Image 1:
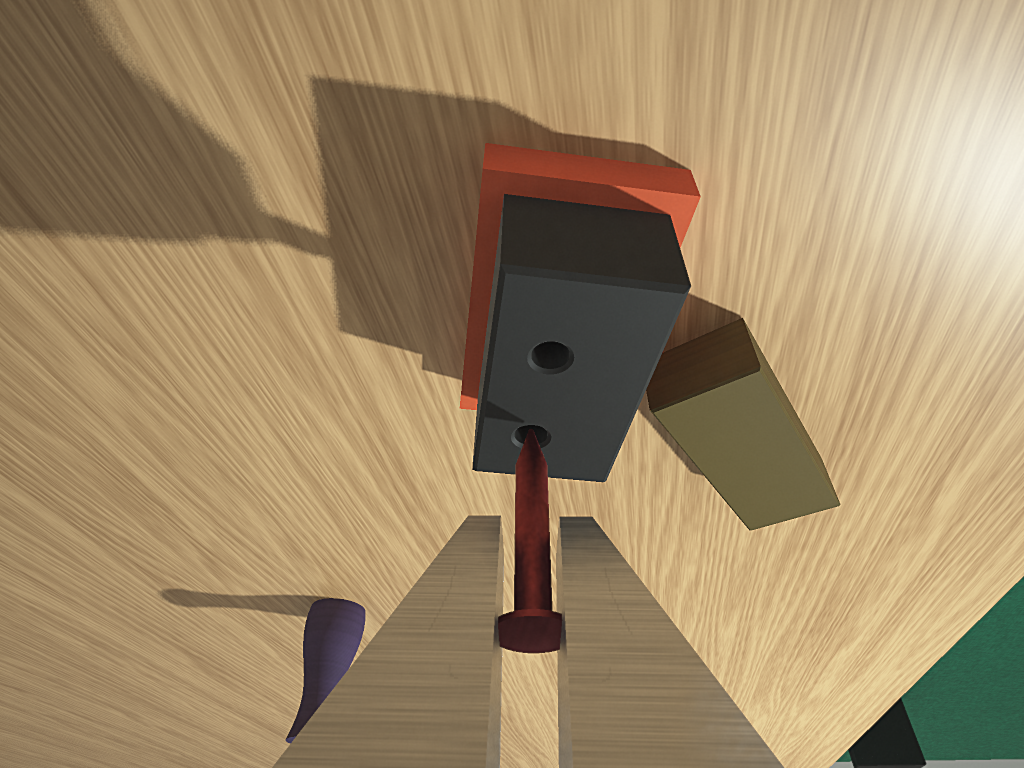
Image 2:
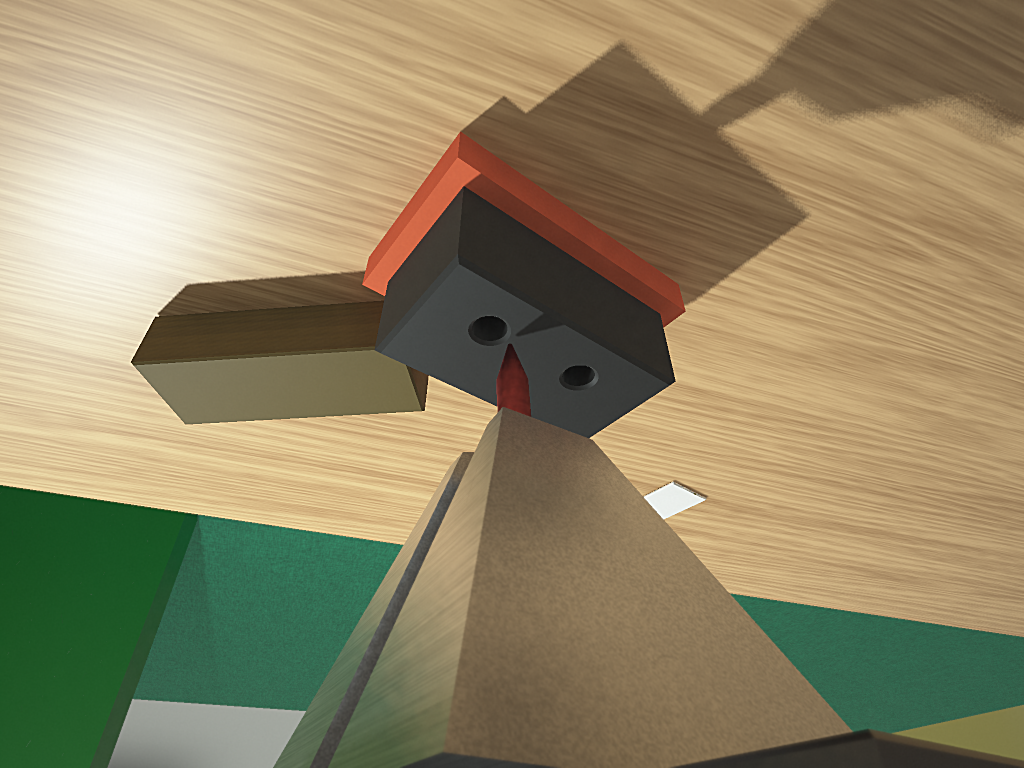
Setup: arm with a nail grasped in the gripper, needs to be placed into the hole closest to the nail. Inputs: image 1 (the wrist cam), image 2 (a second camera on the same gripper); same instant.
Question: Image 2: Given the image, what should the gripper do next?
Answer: Tilt the nail's tail end 3° left, pivoting on its leading end. Shift the nail 0.004 m left and 0.002 m towards the camera. Then guide it straight in.
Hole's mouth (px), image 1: (531, 437)
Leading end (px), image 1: (531, 430)
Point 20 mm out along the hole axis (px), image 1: (531, 524)
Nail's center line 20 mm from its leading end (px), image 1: (532, 516)
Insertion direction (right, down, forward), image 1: [0.02, -0.73, 0.68]
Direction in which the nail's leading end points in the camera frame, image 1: [0.01, -0.69, 0.72]
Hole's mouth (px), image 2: (489, 331)
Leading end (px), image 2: (510, 344)
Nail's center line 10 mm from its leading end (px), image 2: (512, 385)
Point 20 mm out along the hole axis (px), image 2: (487, 414)
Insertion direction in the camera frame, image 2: [0.00, -0.77, 0.64]
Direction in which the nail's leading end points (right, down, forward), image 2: [-0.05, -0.79, 0.61]
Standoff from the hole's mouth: 0.002 m
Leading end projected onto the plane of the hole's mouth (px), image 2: (510, 338)
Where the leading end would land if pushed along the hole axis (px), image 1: (531, 424)
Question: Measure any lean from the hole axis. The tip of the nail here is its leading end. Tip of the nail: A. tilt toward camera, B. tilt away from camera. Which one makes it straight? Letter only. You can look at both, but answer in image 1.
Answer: A
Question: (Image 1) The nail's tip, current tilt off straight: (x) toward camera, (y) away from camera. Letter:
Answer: y
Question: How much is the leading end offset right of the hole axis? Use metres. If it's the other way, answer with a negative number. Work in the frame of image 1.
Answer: 0.000
